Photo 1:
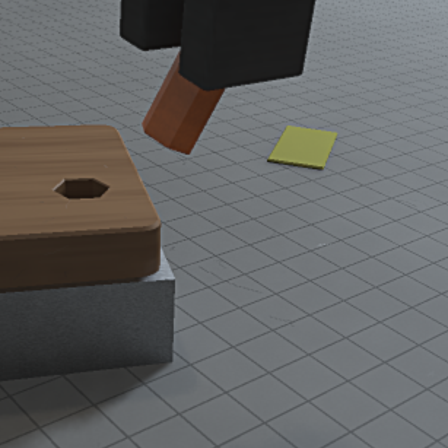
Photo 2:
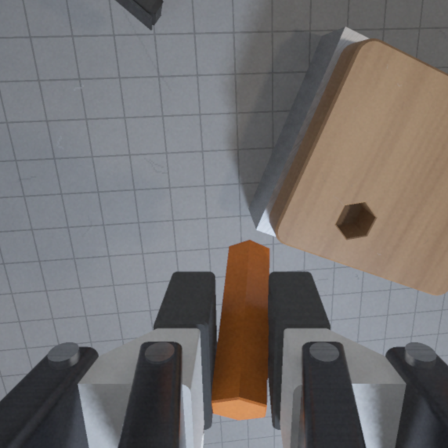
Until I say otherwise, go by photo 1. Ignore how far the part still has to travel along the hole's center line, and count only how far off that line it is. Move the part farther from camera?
Yes
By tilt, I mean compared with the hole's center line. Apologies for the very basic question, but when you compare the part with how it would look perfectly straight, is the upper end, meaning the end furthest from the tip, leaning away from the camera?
Yes
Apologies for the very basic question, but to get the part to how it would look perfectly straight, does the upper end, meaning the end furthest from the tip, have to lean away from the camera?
No
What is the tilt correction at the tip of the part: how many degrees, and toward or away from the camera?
6° away from the camera
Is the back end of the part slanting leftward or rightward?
It slants rightward.
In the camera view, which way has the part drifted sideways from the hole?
To the right
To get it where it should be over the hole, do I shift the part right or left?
left
